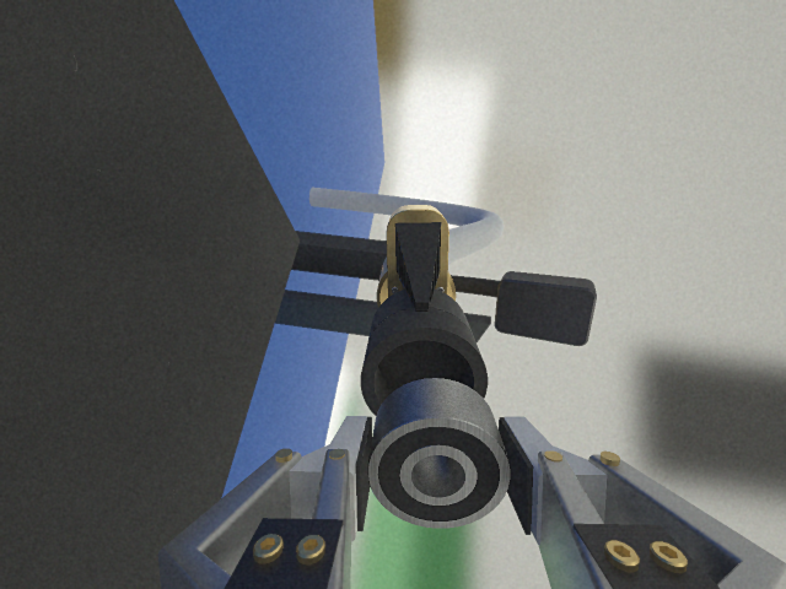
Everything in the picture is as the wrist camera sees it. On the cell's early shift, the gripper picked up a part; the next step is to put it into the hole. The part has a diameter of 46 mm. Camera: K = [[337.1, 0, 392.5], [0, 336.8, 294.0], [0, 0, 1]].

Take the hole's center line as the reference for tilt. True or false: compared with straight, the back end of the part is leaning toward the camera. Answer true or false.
true
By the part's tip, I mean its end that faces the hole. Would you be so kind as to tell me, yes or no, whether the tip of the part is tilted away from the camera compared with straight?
Yes
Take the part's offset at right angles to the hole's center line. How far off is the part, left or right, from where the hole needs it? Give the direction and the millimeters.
3 mm right
